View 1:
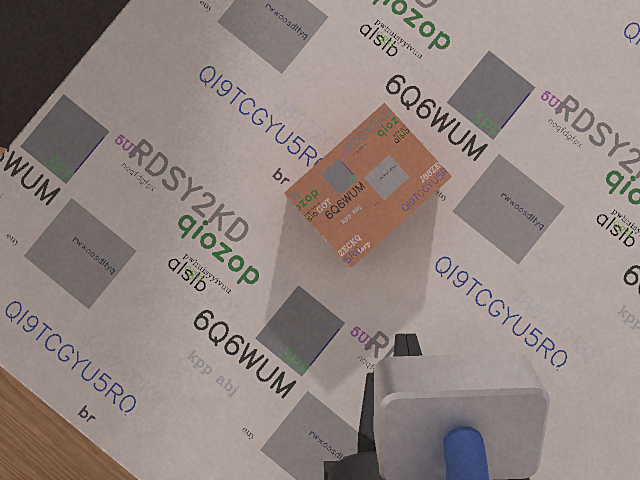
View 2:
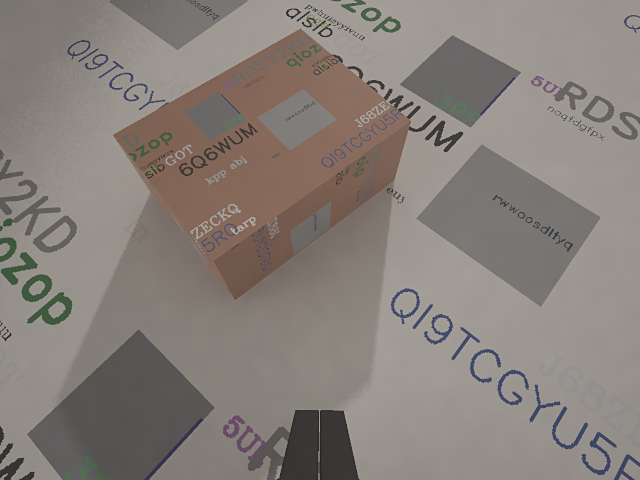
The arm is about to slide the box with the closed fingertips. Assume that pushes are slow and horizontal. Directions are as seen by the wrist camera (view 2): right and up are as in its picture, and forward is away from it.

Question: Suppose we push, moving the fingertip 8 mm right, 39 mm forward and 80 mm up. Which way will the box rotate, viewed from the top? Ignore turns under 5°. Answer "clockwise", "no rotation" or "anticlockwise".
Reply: anticlockwise

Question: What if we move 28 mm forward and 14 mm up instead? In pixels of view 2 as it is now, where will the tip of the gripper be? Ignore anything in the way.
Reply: (319, 356)

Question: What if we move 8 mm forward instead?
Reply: (319, 430)

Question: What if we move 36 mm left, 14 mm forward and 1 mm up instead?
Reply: (190, 415)
